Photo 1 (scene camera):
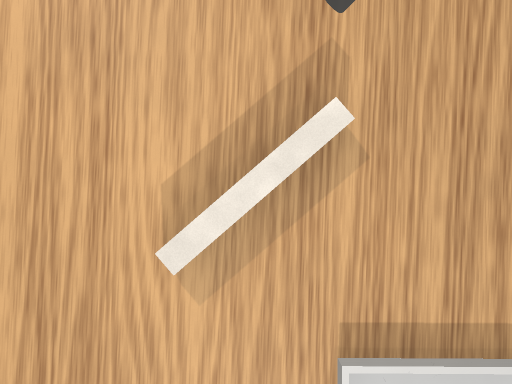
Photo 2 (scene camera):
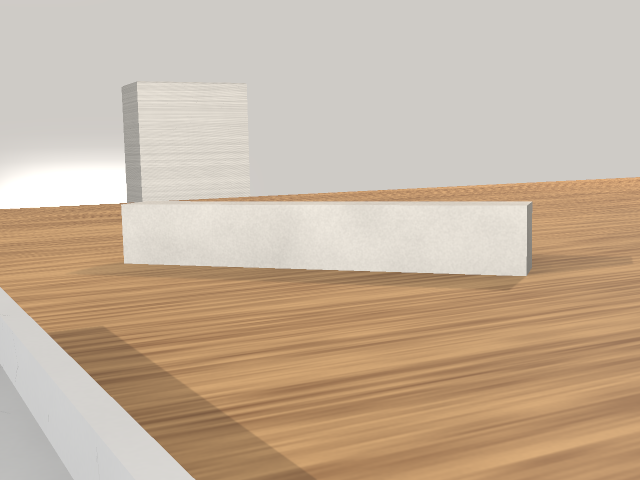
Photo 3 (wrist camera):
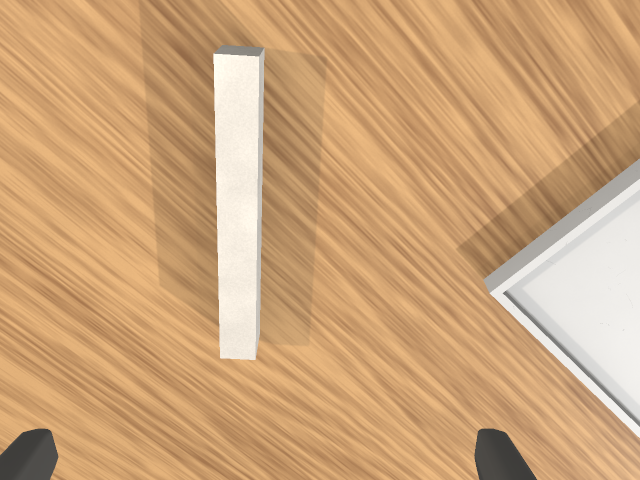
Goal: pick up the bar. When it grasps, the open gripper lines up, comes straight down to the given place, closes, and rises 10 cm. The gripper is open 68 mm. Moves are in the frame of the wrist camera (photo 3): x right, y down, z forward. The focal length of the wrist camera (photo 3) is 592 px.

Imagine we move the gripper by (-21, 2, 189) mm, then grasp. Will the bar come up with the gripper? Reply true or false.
true

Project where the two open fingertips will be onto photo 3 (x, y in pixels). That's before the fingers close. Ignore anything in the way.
(186, 313) and (328, 313)

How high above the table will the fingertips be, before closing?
7 mm
